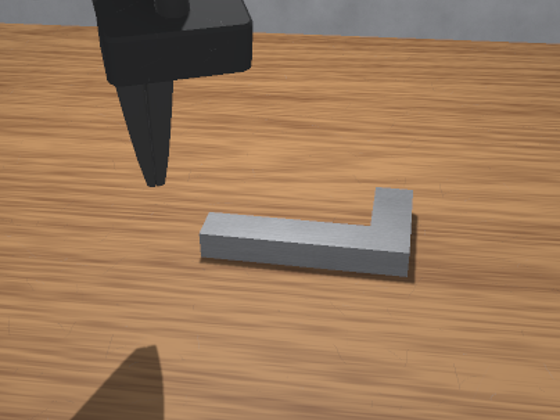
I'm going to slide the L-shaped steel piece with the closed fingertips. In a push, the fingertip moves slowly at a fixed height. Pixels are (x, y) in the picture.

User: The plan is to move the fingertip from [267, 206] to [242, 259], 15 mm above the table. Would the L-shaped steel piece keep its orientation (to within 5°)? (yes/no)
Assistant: no
